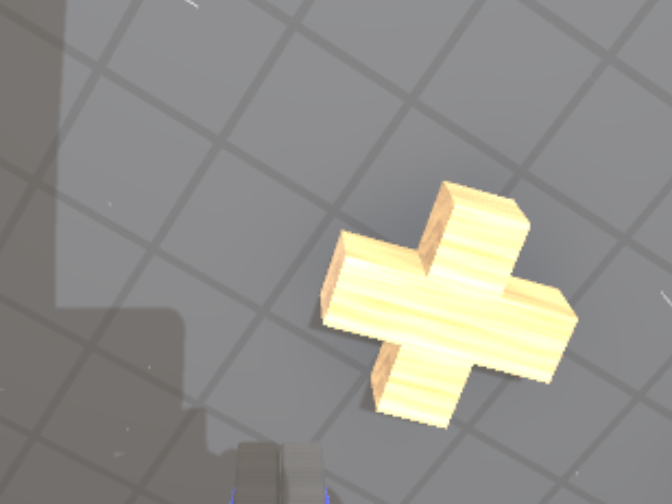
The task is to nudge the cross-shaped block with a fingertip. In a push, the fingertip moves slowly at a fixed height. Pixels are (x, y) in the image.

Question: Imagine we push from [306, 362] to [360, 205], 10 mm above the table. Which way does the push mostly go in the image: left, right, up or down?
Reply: up

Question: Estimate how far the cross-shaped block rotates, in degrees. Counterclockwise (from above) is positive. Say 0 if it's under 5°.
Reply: -47
